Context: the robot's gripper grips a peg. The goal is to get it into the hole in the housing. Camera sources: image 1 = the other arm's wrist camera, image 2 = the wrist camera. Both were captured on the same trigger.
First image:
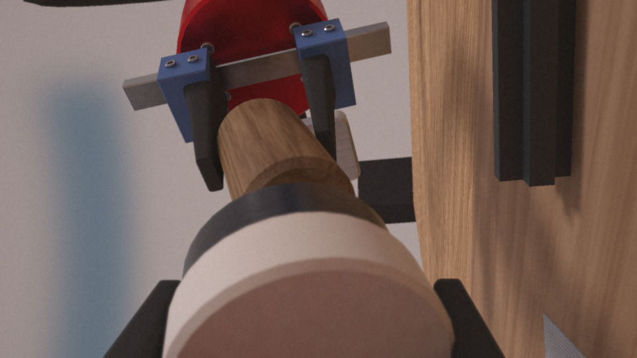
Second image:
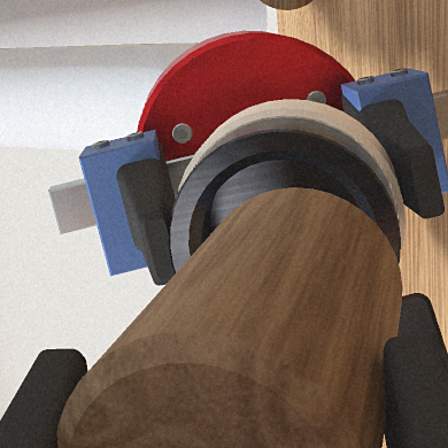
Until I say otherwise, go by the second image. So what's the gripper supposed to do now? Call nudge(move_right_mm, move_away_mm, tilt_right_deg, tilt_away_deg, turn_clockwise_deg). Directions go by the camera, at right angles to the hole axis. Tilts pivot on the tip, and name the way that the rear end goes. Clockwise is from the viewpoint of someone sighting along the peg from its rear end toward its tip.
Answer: nudge(-4.2, 3.0, 6, -1, 0)

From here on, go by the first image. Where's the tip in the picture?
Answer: [301, 216]

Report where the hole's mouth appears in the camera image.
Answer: [292, 276]

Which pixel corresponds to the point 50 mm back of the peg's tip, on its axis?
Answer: [263, 143]

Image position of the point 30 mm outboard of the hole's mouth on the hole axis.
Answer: [276, 201]

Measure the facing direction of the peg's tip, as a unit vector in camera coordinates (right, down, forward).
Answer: [0.29, 0.40, -0.87]

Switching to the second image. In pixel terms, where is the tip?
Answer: [302, 280]

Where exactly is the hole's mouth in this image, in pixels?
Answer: [282, 244]

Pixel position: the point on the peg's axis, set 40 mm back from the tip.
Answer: [238, 417]

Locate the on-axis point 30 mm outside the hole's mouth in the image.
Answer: [266, 310]

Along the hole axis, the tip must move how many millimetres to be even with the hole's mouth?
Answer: 23.4 mm

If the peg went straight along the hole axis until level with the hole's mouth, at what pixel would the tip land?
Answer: [309, 233]

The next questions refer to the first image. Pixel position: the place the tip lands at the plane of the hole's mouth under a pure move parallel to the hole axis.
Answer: [318, 277]
